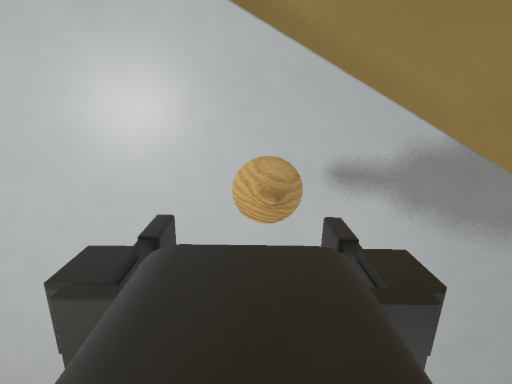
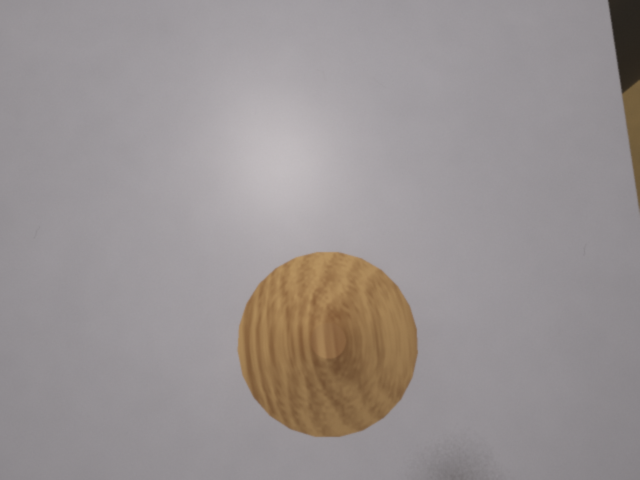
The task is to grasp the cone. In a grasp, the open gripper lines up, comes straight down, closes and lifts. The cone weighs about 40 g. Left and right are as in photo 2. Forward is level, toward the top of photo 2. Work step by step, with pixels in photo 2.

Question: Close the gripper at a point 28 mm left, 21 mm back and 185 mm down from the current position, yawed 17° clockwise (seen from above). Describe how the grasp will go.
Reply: Open fingertips: (313, 234) and (336, 385)
Their height above the table: 17 mm
Way in: a finger hits the cone at (333, 388).
Answer: A finger hits the cone on the way in.
